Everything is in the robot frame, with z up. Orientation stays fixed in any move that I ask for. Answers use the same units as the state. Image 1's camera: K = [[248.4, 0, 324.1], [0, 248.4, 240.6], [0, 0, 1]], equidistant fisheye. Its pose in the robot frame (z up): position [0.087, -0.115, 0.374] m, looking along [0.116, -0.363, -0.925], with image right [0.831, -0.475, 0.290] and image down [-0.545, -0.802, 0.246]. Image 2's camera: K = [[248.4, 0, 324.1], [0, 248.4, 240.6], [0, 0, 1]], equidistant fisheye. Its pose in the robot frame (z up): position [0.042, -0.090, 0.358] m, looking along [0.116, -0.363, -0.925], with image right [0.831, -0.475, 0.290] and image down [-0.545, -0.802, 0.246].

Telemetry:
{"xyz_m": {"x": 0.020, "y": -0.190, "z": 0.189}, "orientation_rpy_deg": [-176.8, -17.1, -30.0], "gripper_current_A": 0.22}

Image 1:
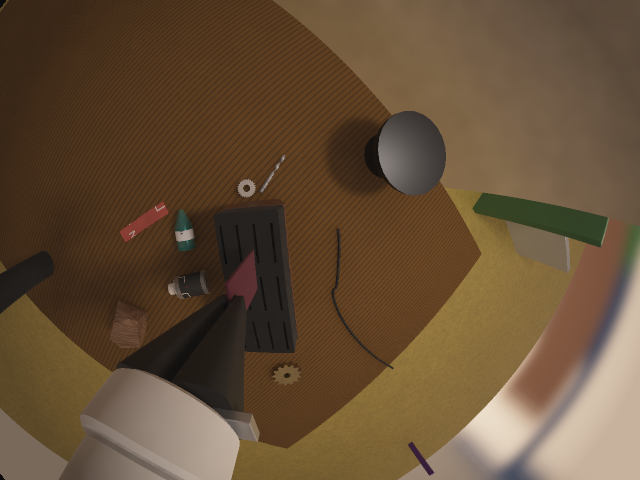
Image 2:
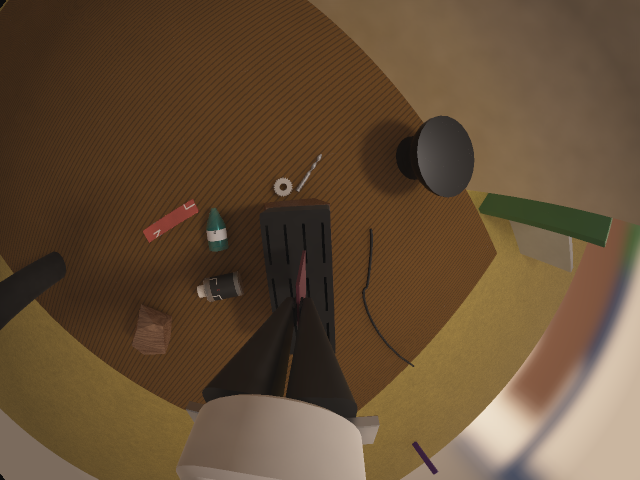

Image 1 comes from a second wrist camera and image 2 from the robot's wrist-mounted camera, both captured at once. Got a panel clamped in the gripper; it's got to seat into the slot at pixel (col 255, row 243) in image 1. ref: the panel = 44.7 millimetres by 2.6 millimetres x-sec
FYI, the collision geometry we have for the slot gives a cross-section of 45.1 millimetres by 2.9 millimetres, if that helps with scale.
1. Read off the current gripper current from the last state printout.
0.22 A
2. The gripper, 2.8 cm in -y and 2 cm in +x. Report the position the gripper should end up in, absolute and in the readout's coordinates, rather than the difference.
{"x": 0.040, "y": -0.218, "z": 0.189}
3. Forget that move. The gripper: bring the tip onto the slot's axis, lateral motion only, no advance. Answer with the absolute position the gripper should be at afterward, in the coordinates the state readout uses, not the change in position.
{"x": 0.032, "y": -0.168, "z": 0.189}
